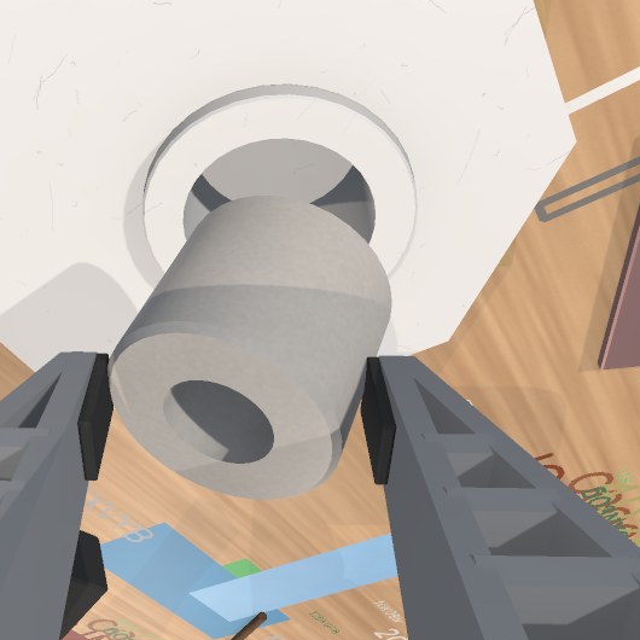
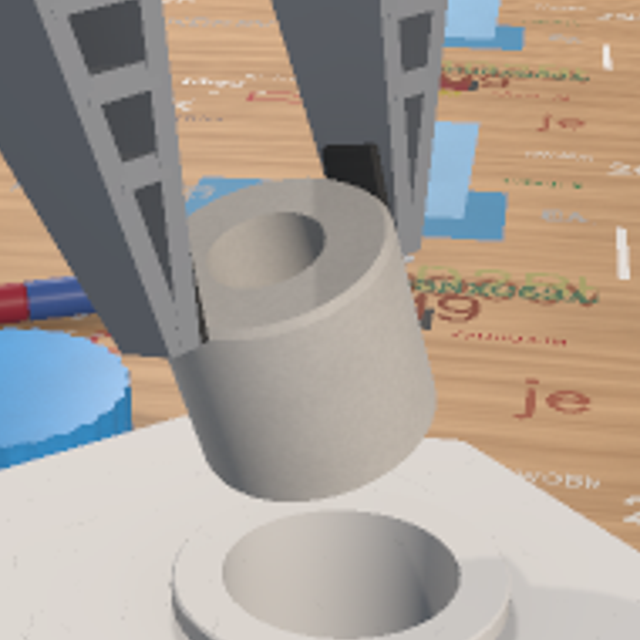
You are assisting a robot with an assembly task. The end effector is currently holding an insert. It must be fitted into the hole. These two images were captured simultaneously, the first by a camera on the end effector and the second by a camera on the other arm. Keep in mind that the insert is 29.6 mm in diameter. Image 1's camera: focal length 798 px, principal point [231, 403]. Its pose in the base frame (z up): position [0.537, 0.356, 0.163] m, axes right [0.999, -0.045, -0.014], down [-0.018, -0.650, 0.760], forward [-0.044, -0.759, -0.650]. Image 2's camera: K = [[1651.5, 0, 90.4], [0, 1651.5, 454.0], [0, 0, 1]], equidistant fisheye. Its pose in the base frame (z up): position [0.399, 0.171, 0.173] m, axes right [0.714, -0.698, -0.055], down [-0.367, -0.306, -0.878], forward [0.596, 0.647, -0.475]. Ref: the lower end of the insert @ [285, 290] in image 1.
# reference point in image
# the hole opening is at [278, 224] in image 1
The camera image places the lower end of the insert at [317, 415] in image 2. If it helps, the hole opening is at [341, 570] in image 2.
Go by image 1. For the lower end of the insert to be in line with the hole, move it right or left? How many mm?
0.5 mm left
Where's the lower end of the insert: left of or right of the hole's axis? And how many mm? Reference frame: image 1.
0.5 mm right
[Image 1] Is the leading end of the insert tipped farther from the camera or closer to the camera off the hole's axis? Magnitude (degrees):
2.7 degrees farther
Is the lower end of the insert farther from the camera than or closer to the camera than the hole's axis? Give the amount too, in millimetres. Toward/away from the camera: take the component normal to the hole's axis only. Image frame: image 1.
4.4 mm closer
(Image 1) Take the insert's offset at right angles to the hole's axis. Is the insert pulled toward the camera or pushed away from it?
pulled
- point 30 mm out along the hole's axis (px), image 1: [284, 362]
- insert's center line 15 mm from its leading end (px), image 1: [248, 363]
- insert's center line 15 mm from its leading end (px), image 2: [288, 321]
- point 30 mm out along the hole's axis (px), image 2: [345, 355]
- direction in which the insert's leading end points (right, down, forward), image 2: [0.31, 0.71, 0.63]
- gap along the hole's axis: 20.5 mm
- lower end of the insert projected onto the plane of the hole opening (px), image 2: [315, 557]
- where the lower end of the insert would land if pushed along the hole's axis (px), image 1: [281, 201]
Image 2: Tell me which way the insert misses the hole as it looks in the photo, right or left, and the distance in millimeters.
Left, 3.3 millimeters
